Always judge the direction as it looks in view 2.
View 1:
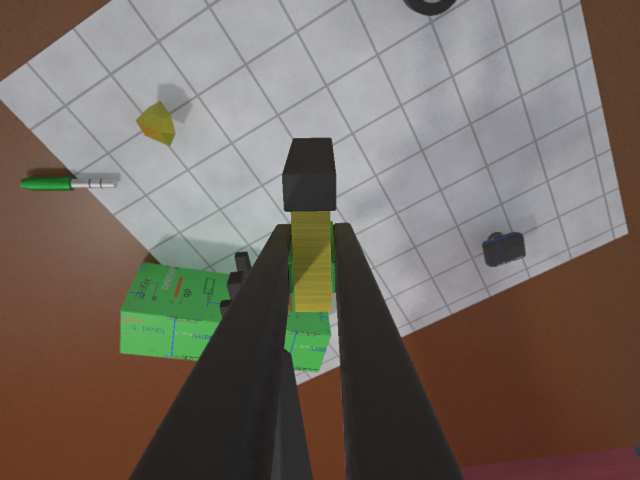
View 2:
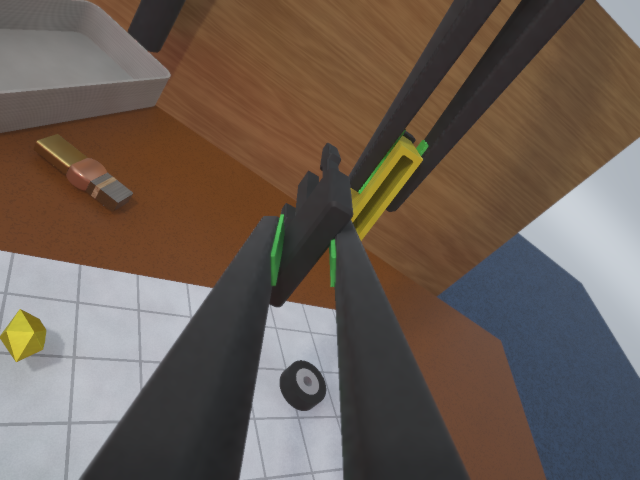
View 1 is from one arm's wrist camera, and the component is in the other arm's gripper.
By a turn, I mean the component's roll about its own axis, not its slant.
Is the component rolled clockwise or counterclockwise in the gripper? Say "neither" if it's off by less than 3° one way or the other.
clockwise
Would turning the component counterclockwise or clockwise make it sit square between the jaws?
counterclockwise
